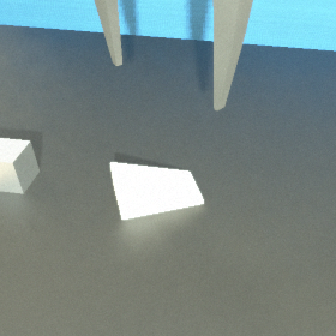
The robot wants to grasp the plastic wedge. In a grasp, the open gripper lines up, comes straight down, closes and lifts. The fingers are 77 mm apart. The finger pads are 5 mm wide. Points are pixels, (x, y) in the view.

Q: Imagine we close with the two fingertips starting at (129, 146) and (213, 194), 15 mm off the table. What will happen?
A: The fingers miss it, and close on air.
